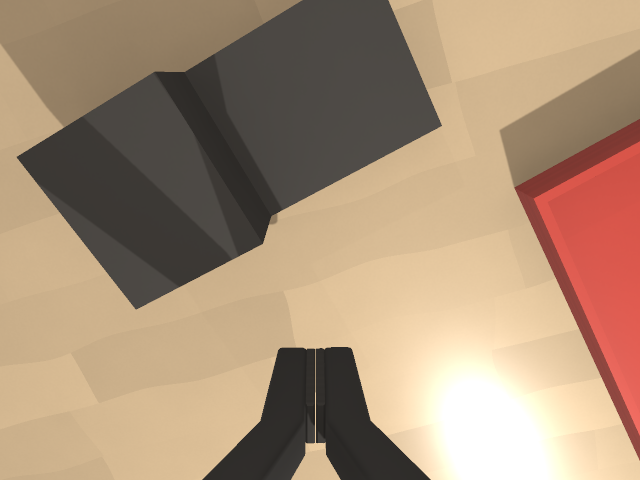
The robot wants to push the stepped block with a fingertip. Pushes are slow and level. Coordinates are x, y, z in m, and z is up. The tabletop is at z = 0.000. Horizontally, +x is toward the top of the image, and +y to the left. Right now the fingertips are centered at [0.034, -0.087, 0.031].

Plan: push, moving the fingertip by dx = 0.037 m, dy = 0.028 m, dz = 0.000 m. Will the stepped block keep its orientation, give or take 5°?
No.
